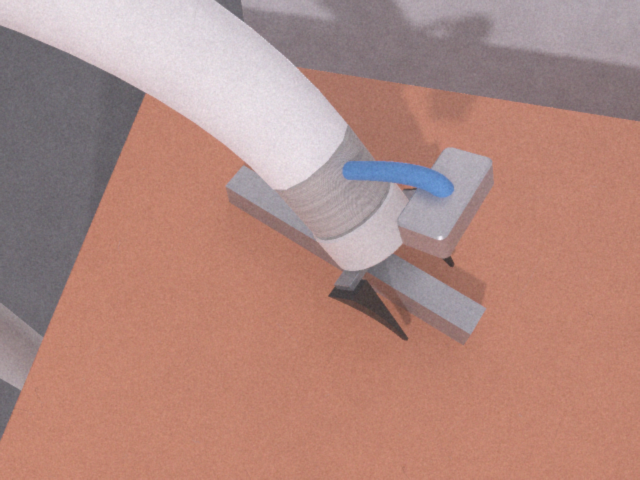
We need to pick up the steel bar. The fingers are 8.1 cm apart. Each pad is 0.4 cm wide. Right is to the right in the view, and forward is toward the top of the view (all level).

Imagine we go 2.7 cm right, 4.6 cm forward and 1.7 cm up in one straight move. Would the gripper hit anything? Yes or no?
Yes
